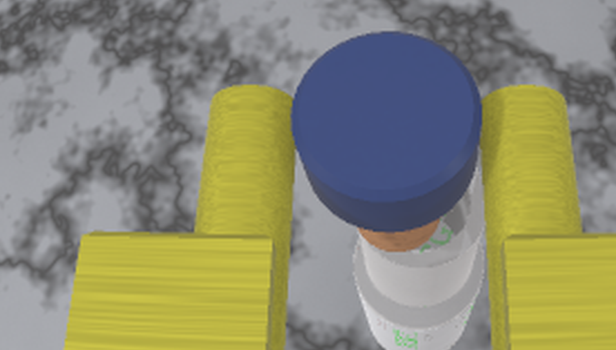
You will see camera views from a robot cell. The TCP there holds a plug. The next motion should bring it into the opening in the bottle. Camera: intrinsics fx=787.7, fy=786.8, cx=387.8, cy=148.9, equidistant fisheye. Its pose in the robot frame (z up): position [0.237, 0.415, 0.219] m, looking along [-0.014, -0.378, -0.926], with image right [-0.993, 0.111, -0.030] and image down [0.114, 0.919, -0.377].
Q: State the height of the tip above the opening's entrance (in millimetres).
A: 7.2 mm
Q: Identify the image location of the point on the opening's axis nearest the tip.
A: [421, 187]
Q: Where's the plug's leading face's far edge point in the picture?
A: [397, 170]
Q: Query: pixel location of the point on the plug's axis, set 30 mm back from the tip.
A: [386, 119]
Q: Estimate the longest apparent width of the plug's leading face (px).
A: 87 px
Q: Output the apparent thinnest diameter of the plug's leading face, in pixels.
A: 81 px
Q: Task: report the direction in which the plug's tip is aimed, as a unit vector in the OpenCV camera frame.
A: [0.05, 0.42, 0.91]
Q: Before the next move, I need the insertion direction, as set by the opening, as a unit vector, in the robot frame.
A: [0.00, 0.00, -1.00]
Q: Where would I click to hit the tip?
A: [397, 210]
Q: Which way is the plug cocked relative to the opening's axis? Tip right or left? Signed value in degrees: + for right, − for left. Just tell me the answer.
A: 1
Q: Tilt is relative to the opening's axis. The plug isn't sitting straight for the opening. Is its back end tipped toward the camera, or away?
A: Away
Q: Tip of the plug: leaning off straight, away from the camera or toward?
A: Toward
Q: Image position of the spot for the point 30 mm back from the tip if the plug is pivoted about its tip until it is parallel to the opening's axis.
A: [392, 130]
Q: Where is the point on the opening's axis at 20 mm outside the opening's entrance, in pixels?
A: [421, 155]
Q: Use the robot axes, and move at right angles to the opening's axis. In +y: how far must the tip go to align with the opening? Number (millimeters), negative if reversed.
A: -3.3
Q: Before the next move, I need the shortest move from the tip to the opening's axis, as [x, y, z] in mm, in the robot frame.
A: [-3.9, -3.3, 0.0]
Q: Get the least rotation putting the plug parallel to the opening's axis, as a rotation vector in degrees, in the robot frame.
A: [-3, -1, 0]
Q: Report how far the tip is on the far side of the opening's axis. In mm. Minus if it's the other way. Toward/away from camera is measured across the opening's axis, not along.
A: -3.7
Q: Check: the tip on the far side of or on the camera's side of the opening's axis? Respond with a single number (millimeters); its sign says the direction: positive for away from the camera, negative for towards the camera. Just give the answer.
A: -3.7
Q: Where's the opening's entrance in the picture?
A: [420, 202]
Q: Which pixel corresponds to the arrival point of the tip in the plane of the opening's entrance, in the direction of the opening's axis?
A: [398, 224]
